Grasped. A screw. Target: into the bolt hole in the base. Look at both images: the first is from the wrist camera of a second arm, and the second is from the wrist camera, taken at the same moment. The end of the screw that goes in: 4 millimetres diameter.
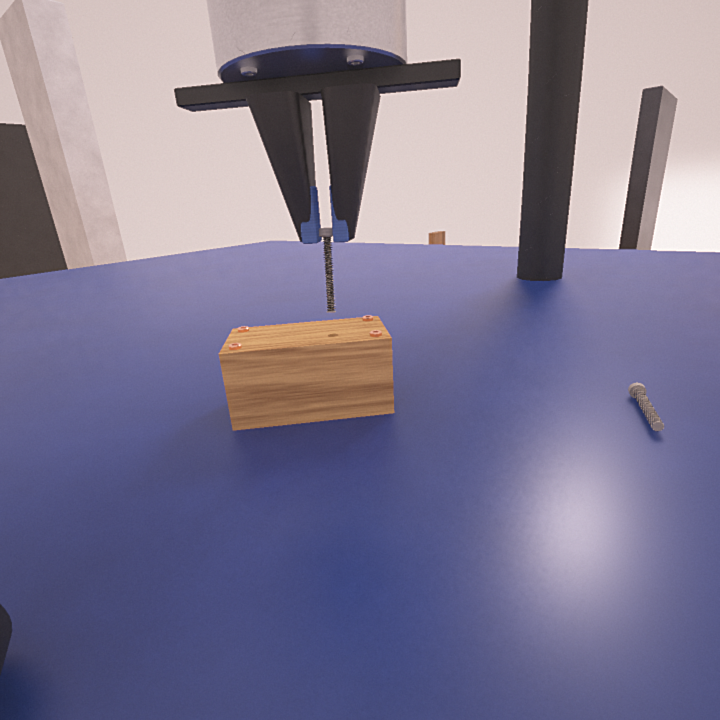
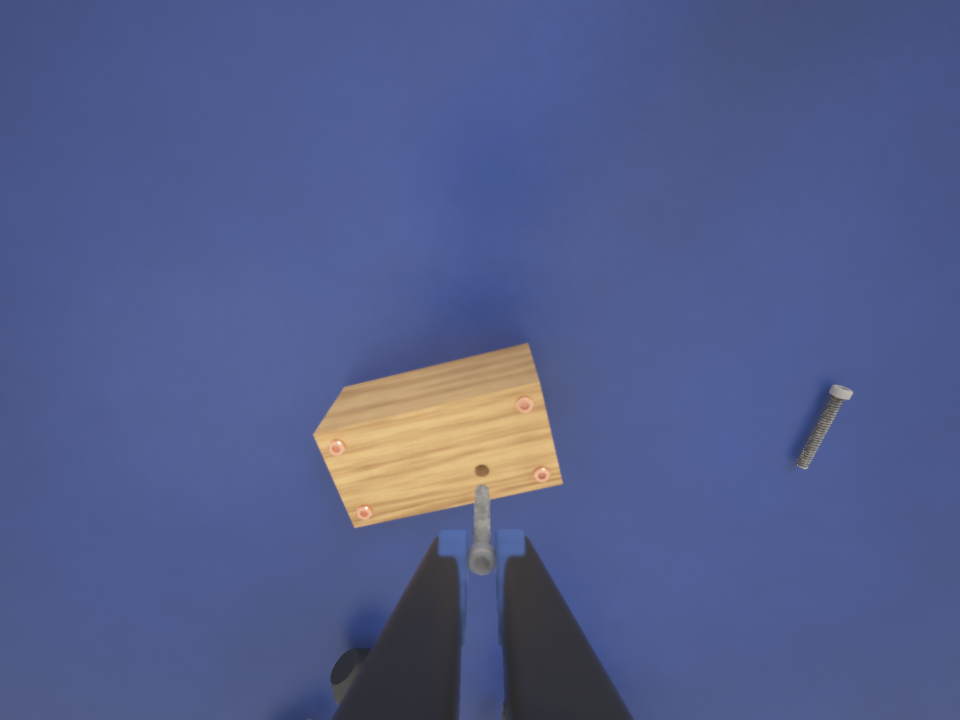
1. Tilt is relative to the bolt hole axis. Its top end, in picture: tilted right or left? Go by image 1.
right

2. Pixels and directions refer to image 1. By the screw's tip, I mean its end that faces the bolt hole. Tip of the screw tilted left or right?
Left

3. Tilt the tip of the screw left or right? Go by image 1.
Right

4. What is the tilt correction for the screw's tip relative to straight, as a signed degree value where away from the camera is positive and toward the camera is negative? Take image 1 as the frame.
+10°
